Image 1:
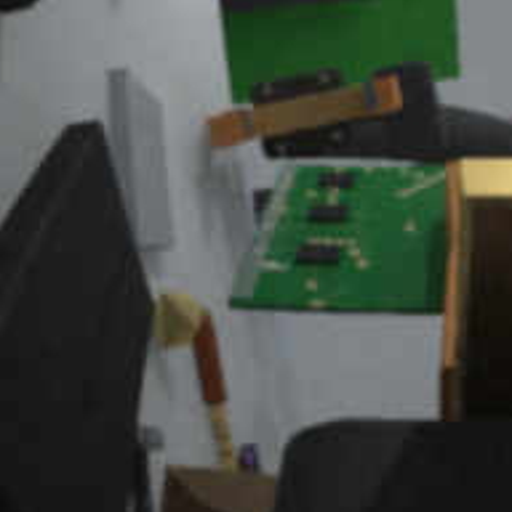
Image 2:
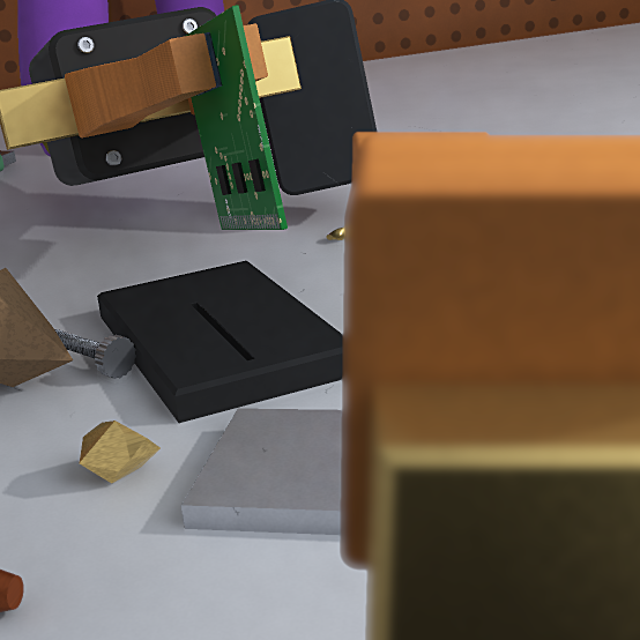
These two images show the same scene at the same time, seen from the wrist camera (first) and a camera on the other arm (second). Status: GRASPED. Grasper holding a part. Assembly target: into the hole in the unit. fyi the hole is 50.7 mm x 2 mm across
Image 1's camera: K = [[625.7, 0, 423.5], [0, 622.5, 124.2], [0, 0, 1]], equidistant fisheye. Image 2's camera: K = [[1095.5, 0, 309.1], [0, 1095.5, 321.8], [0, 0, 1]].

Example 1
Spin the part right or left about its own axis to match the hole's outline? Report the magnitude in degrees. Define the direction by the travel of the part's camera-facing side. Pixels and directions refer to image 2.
left, 1 degree

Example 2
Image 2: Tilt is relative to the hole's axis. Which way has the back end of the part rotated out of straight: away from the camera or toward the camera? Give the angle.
Away from the camera, 13°

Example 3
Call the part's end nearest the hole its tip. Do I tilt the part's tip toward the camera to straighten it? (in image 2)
No.

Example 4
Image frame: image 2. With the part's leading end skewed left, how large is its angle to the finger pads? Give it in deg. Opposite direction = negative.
0

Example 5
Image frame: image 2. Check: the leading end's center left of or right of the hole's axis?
right

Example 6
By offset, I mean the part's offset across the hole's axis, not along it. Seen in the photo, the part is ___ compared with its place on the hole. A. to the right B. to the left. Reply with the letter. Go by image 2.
A

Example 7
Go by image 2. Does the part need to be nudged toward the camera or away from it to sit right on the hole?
Away from it

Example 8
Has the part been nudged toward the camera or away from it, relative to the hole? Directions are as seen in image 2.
Toward it

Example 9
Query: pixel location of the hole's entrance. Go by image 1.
(107, 319)

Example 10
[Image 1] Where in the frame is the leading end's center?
(259, 225)

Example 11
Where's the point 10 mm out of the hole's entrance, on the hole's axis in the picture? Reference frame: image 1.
(155, 315)

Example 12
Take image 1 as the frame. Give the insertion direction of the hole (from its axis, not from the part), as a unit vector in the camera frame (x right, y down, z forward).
[-0.97, 0.13, -0.21]

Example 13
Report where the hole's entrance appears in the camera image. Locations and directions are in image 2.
(220, 329)

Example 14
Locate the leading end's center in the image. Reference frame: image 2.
(252, 229)

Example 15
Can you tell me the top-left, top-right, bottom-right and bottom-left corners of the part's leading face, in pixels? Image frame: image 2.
(222, 229), (227, 228), (287, 228), (281, 230)

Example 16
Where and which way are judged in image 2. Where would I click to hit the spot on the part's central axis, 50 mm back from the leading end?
(209, 39)

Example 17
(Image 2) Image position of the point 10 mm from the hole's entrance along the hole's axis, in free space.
(216, 296)

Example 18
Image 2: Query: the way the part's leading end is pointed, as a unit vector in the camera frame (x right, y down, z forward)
[0.21, 0.96, 0.17]

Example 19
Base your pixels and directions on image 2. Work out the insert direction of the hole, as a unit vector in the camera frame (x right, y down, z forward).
[0.09, 0.92, 0.37]

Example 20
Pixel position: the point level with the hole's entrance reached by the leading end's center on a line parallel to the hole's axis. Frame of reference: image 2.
(264, 340)

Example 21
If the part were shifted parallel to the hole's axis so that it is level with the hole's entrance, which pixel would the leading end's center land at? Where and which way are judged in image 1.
(109, 243)
